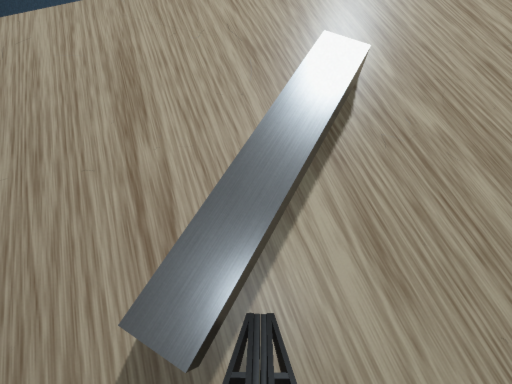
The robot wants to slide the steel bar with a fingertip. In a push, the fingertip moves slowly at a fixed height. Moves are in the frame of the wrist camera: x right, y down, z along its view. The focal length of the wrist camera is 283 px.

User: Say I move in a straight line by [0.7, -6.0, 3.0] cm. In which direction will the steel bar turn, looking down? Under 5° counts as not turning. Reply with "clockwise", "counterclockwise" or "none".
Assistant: clockwise

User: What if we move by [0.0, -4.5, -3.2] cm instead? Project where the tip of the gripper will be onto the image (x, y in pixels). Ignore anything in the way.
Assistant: [261, 213]
